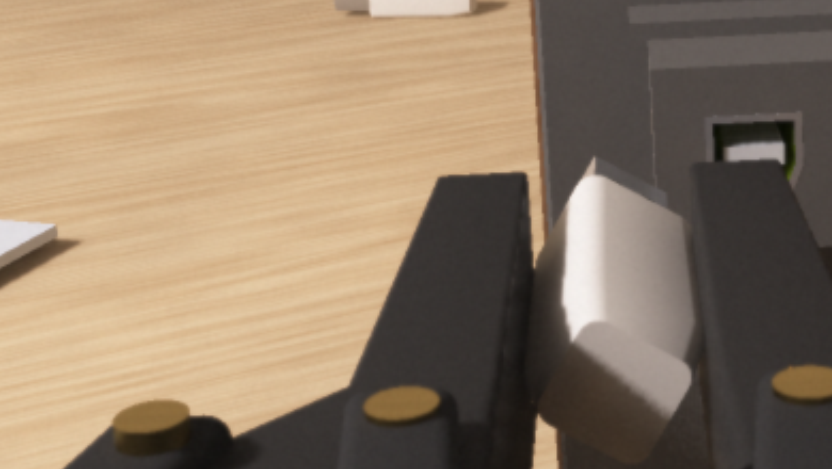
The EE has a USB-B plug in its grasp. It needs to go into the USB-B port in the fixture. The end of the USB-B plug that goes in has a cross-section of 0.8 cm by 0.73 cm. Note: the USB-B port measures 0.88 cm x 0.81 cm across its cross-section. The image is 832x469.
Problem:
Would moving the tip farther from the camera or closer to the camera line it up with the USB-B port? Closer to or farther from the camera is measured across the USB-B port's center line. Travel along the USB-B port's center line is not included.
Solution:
farther

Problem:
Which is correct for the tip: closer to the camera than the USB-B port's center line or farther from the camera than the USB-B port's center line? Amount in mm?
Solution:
2.2 mm closer

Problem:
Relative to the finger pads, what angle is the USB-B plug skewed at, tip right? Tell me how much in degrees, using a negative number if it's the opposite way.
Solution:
0.0

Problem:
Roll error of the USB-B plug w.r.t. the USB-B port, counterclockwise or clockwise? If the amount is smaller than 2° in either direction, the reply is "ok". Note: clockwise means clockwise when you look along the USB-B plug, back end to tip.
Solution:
clockwise

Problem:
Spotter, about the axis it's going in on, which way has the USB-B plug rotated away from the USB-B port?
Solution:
Clockwise

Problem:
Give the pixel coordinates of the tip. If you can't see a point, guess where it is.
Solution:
(612, 204)

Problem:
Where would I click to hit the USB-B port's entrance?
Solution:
(754, 158)

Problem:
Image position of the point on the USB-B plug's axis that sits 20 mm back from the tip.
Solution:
(613, 279)

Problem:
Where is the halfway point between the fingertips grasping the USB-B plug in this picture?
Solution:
(614, 274)

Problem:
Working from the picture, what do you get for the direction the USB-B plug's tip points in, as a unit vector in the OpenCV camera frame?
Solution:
[-0.01, -0.18, 0.98]

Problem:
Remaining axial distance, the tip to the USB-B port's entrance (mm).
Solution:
15.5 mm

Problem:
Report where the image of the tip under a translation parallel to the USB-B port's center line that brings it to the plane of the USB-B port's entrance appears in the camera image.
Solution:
(612, 157)

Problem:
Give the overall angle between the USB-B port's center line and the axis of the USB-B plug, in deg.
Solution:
0.0
